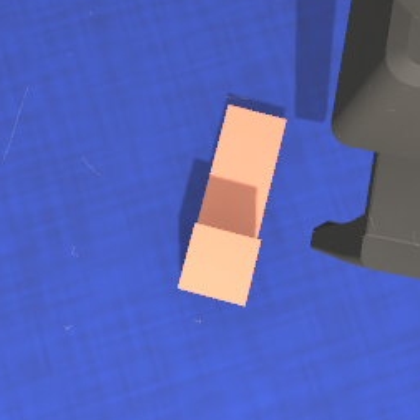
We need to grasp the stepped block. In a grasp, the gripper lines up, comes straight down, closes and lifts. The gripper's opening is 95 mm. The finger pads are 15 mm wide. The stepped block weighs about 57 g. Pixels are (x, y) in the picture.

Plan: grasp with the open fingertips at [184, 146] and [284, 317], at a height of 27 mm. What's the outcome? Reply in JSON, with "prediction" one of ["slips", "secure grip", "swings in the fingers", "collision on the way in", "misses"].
{"prediction": "slips"}
